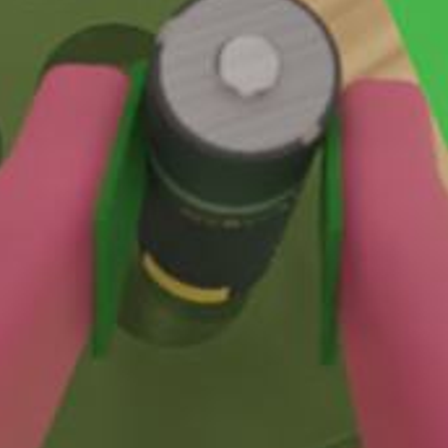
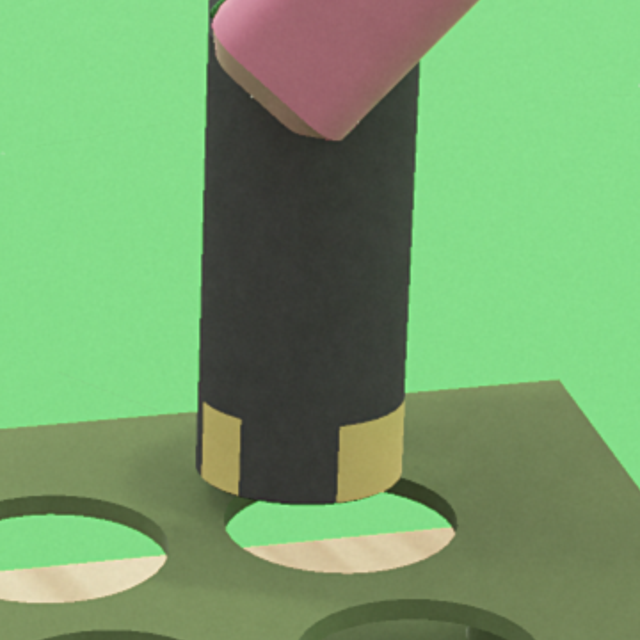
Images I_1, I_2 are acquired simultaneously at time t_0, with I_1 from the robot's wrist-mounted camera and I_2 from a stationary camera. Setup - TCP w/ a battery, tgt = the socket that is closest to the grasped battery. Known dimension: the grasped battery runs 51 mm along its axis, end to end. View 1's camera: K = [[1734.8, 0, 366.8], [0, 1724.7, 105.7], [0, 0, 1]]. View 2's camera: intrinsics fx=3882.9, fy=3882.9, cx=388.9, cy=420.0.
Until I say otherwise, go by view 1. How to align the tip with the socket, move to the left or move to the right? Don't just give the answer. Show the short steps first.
Tip at (207, 233), socket at (175, 269)
Gap along the axis ≈ 1.8 mm
Pushed straight in, it lands at (208, 238)
Its miss has a component of 31.9 px to the right
Scale that way ≈ 9.85 px/mm
Offset = 31.9 / 9.85 = 3.2 mm
Answer: left

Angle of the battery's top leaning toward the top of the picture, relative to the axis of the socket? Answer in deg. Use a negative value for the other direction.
0

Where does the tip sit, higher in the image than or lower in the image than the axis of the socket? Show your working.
Tip at (207, 233), socket at (175, 269)
Gap along the axis ≈ 1.8 mm
Pushed straight in, it lands at (208, 238)
Its miss has a component of 32.1 px toward the top of the picture
Scale that way ≈ 9.49 px/mm
Offset = 32.1 / 9.49 = 3.4 mm
Answer: higher
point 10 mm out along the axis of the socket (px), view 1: (170, 245)
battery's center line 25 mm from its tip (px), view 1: (224, 164)
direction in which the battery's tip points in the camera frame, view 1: [-0.15, 0.32, 0.94]
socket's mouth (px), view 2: (340, 519)
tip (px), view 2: (298, 472)
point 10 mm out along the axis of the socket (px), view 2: (343, 387)
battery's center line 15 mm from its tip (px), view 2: (305, 266)
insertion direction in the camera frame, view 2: [-0.03, 0.91, 0.42]
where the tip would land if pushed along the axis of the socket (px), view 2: (297, 495)
